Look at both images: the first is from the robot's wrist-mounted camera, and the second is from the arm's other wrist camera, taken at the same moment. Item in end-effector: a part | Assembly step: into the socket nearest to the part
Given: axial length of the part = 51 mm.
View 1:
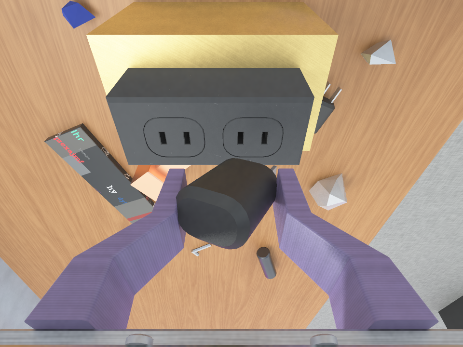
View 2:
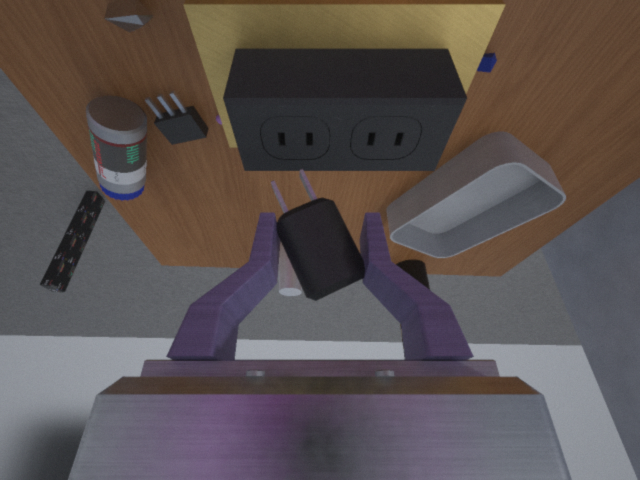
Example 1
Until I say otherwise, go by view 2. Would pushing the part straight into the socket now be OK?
No. Tilt the part's rear end 28° left and 17° closer to the camera, pivoting on its tip. Move the part 2.7 mm right. Then push it straight in.
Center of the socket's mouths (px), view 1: (252, 138)
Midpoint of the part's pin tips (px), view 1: (261, 168)
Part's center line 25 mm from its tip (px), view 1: (239, 189)
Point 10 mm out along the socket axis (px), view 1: (253, 149)
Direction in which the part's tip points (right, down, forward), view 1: [0.43, -0.33, 0.84]
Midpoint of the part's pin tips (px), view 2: (286, 177)
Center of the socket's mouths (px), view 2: (295, 139)
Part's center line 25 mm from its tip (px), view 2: (312, 230)
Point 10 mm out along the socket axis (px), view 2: (294, 155)
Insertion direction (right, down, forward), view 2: [0.00, -0.86, 0.51]
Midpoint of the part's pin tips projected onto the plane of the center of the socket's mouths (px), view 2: (289, 138)
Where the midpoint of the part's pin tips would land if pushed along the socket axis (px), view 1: (257, 139)
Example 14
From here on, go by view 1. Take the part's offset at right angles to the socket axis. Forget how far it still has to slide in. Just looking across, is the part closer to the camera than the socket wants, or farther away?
farther away
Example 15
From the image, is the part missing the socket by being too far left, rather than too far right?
No
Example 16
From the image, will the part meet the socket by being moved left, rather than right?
Yes
